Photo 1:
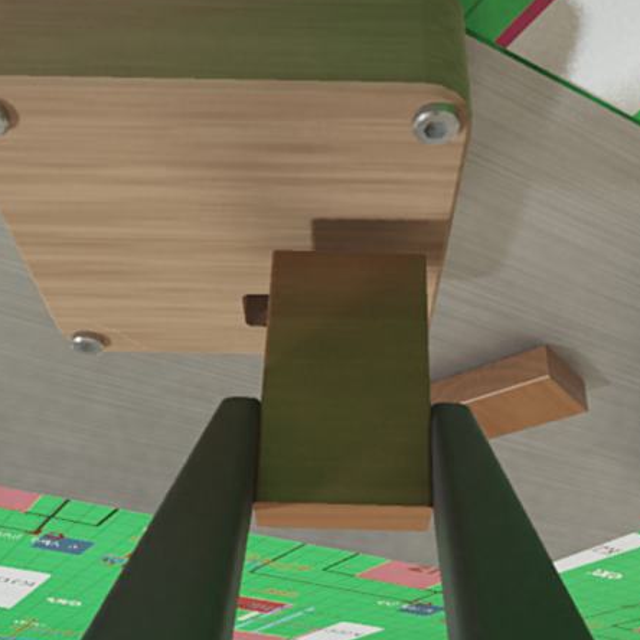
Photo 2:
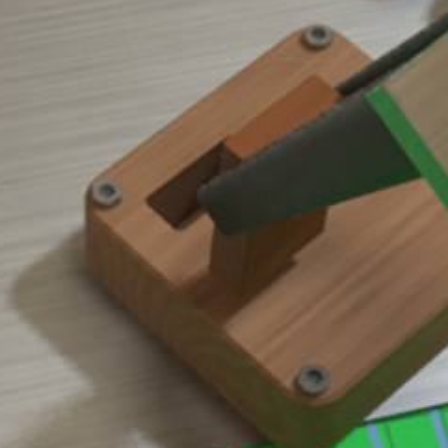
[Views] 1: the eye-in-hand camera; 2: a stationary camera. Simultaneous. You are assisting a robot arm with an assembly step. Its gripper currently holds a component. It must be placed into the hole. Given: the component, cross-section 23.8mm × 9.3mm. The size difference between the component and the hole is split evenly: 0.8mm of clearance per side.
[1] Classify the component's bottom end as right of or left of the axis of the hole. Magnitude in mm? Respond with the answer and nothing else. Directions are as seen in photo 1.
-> Right, 6 mm

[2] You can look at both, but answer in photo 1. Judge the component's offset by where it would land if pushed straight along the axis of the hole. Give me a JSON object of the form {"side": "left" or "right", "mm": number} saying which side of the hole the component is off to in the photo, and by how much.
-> {"side": "right", "mm": 6}
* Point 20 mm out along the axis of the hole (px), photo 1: [309, 407]

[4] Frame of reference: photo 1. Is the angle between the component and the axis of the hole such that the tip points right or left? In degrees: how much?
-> Right, 1°
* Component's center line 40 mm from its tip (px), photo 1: [342, 506]

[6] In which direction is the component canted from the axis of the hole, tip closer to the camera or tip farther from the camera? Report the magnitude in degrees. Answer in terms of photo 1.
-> Farther, 1°

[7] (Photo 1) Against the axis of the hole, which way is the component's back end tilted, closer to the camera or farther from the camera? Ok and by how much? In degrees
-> Closer, 1°
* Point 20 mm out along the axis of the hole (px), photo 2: [210, 123]

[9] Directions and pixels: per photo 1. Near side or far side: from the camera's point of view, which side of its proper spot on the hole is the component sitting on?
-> Near side

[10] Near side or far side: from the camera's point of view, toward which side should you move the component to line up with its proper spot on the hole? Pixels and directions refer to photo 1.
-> Far side
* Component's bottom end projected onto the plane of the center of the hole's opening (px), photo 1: [348, 233]
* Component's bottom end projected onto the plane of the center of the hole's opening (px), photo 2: [264, 269]
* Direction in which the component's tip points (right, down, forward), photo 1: [0.03, -0.88, 0.47]
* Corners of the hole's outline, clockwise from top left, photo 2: [141, 200], [231, 132], [268, 164], [179, 233]
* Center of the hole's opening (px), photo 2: [206, 182]
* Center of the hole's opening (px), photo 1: [312, 311]
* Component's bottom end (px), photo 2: [266, 248]

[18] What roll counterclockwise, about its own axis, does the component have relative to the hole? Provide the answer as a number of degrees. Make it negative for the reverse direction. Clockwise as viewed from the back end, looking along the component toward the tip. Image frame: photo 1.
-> 0

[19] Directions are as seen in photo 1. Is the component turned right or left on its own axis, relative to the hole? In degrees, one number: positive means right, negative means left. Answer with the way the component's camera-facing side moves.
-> 0
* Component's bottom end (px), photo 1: [348, 270]
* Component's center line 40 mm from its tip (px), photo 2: [286, 127]
